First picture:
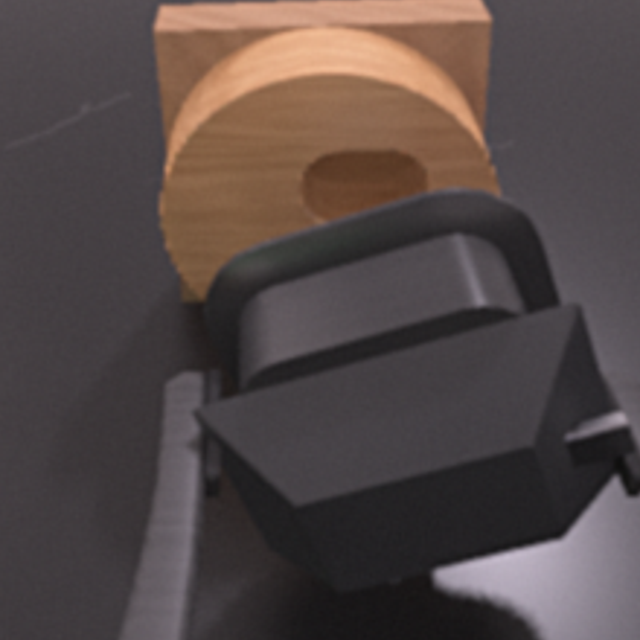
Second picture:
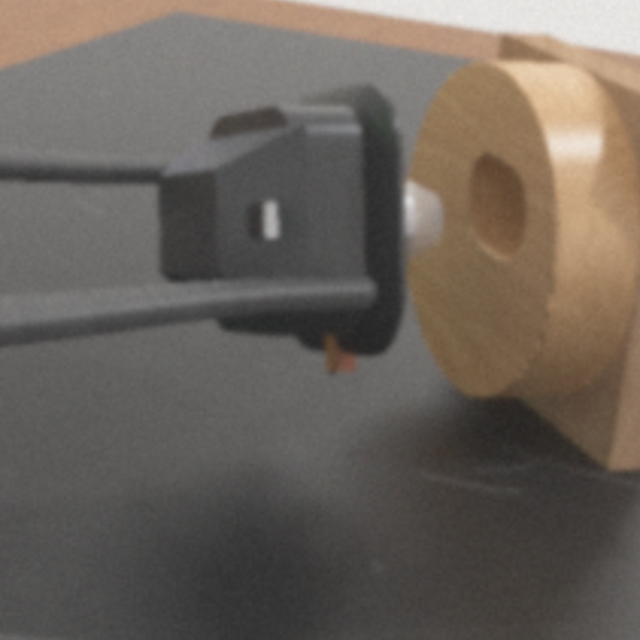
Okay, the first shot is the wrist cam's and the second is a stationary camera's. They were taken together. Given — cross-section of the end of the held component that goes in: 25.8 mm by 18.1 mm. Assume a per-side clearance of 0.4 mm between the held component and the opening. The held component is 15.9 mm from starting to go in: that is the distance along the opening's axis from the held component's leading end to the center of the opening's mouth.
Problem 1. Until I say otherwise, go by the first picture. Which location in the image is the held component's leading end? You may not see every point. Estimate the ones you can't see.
(373, 255)
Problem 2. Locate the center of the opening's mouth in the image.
(364, 190)
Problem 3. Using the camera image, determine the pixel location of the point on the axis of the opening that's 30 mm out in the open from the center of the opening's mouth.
(382, 298)
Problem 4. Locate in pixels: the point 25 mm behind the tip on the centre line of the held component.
(396, 361)
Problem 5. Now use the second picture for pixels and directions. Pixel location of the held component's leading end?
(424, 220)
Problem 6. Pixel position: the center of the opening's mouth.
(495, 206)
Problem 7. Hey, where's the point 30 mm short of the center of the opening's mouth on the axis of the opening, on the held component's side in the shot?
(363, 206)
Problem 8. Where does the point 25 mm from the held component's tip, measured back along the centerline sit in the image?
(314, 222)
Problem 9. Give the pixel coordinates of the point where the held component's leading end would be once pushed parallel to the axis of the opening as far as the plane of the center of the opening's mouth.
(493, 220)
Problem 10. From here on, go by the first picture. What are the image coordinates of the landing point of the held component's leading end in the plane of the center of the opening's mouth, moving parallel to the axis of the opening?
(364, 202)
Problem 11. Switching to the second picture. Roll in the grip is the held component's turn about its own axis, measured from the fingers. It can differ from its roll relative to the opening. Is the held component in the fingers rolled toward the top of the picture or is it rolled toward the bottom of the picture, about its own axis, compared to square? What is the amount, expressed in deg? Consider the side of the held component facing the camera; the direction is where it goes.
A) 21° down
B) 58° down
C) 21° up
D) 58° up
C
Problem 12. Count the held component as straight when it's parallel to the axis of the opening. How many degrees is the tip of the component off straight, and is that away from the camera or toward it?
2°, away from the camera
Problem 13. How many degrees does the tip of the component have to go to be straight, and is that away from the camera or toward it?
2°, toward the camera
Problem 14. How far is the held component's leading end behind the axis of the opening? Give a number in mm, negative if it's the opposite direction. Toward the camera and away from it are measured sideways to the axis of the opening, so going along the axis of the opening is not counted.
0.8
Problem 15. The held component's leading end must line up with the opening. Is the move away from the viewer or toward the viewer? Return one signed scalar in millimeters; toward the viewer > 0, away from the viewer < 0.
0.8
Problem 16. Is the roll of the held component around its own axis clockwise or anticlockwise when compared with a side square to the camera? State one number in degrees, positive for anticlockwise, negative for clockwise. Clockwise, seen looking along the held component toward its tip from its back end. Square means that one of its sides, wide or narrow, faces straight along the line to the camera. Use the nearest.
1
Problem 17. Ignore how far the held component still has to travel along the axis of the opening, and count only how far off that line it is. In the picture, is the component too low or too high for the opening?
It's too low in the picture.
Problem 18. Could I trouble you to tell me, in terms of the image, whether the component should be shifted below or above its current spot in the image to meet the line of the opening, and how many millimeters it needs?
Above, 2.9 mm
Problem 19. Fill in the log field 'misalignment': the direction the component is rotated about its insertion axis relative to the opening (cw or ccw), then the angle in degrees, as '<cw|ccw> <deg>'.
ccw 18
